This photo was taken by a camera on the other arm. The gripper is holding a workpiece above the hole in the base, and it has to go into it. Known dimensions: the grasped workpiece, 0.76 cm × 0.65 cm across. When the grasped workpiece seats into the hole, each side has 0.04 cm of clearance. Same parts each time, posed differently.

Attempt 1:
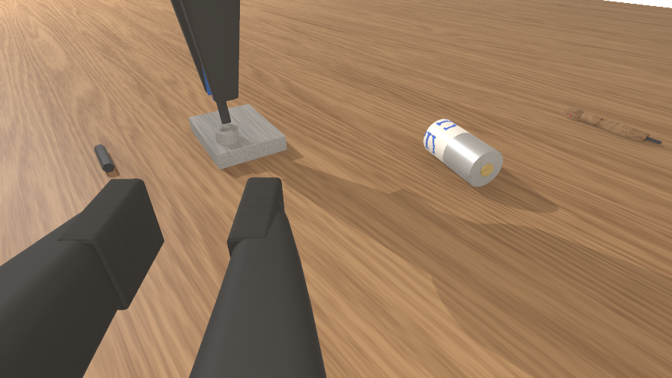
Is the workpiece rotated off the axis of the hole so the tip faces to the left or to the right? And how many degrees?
4.2° right

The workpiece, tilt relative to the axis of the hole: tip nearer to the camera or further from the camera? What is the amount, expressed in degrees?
18.0° nearer
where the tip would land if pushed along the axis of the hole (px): (227, 126)

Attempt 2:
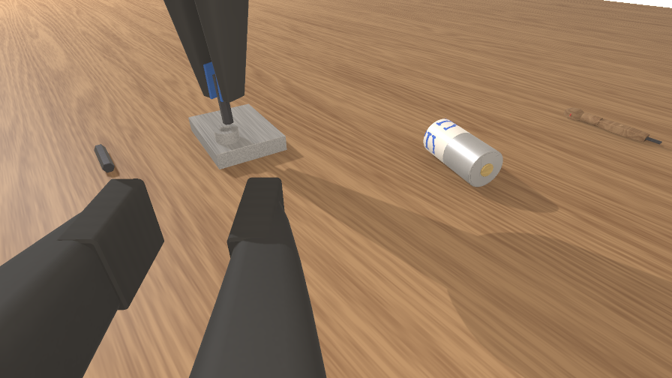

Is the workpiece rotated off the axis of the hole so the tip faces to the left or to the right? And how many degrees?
1.7° right

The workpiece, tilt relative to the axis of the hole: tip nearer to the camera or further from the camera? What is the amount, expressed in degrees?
5.7° nearer
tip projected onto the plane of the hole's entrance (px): (229, 126)
